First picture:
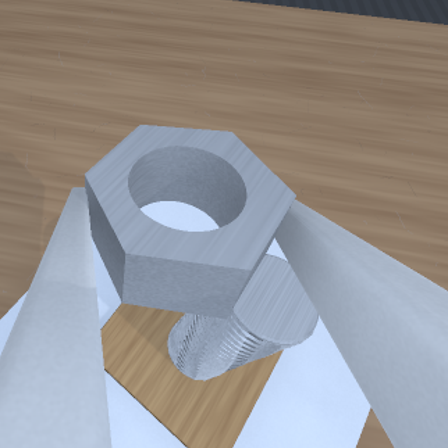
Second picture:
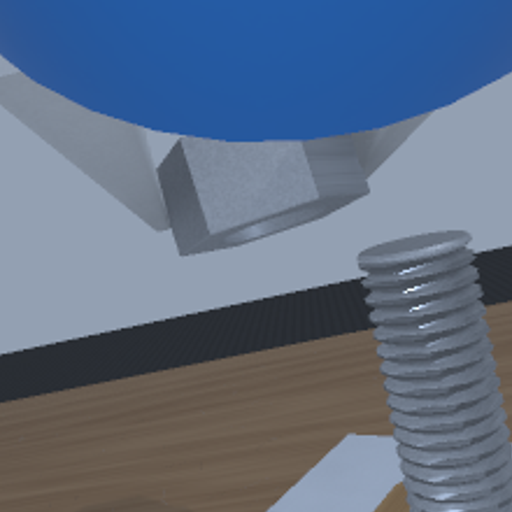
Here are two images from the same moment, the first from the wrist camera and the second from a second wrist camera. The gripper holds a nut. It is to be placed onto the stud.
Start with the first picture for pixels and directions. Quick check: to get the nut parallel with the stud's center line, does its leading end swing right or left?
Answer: Left
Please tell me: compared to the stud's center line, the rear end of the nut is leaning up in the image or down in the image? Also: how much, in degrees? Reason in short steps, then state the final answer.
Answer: Leading end at (174, 238)
20 mm back along its center line: (185, 185)
If it were straight, that would be at (194, 199)
The difference has a component of 15.5 px up in the image
At about 4.12 px/mm, that's 15.5 / 4.12 = 3.8 mm
Its rear end leans asin(3.8 / 20) = 11° that way, so its leading end points down in the image
Answer: 11° up
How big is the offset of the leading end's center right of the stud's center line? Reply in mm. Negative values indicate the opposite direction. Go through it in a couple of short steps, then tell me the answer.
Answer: Leading end at (174, 238), stud at (273, 295)
Gap along the axis ≈ 9.6 mm
Pushed straight on, it lands at (166, 253)
Its miss has a component of 97.9 px left
Scale that way ≈ 3.77 px/mm
Offset = 97.9 / 3.77 = 26.0 mm
Answer: -26.0
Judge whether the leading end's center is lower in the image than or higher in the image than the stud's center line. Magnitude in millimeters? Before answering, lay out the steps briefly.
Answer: Leading end at (174, 238), stud at (273, 295)
Gap along the axis ≈ 9.6 mm
Pushed straight on, it lands at (166, 253)
Its miss has a component of 42.6 px up in the image
Scale that way ≈ 3.79 px/mm
Offset = 42.6 / 3.79 = 11.2 mm
Answer: 11.2 mm higher
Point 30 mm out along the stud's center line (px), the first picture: (339, 250)
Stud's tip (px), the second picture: (411, 243)
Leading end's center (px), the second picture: (272, 225)
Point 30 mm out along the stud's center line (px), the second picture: (382, 98)
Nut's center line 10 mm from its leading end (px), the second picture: (259, 183)
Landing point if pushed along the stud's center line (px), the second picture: (282, 267)
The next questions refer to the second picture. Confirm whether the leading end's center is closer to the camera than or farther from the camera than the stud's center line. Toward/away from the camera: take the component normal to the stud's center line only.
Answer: Farther
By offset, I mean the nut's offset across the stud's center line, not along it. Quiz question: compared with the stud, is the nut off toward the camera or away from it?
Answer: Away from it
